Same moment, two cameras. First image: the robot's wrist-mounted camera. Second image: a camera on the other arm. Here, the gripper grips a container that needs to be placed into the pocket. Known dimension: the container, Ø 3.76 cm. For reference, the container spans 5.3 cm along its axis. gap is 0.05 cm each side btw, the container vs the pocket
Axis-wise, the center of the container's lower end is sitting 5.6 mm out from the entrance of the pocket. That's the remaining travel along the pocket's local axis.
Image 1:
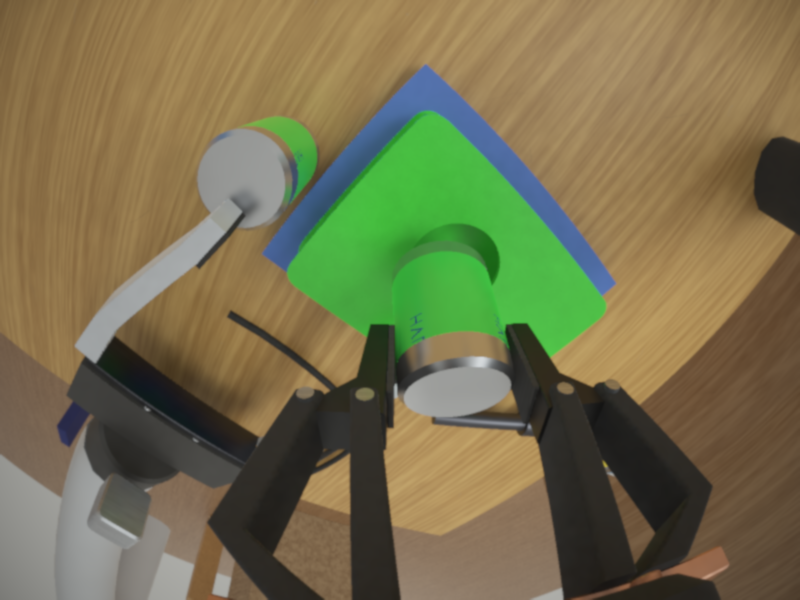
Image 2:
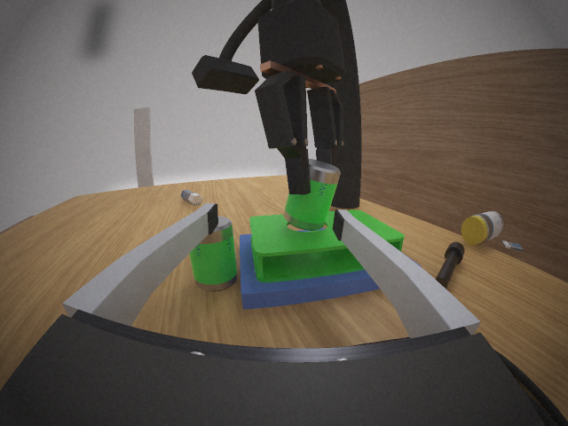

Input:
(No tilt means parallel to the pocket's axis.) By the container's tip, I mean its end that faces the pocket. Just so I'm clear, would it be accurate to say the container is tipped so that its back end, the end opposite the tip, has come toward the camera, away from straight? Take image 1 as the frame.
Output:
No
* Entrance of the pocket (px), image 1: (454, 267)
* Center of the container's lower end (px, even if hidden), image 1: (438, 274)
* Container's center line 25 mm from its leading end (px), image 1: (446, 323)
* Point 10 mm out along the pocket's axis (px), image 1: (458, 278)
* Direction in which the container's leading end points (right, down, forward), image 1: [-0.05, -0.74, 0.67]
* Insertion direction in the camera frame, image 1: [-0.01, -0.54, 0.84]
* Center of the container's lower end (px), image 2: (303, 221)
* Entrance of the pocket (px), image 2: (307, 224)
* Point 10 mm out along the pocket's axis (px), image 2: (307, 214)
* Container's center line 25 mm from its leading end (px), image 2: (310, 195)
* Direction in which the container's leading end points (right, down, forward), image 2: [-0.22, 0.89, 0.39]
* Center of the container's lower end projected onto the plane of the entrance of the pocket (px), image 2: (303, 227)
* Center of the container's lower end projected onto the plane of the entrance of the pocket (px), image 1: (437, 267)
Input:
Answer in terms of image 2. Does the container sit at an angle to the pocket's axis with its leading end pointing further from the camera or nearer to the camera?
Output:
Further
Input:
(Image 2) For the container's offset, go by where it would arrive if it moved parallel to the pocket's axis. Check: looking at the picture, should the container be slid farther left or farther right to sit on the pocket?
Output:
Farther right
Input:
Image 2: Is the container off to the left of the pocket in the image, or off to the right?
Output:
It's off to the left.
